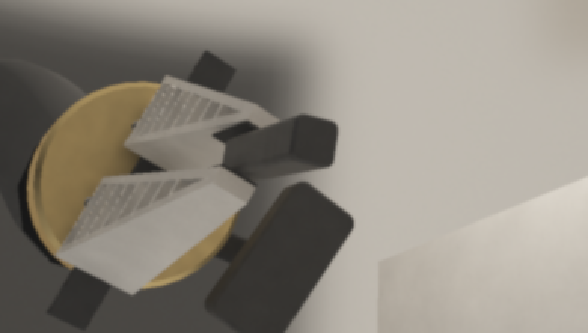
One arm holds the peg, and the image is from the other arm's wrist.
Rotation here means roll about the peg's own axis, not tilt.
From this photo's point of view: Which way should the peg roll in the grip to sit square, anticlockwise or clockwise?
clockwise
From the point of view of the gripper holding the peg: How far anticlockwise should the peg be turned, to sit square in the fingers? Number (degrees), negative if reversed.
+19
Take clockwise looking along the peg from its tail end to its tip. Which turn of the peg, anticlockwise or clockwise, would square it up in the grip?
anticlockwise
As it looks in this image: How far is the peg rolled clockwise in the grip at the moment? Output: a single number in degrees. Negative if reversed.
-19
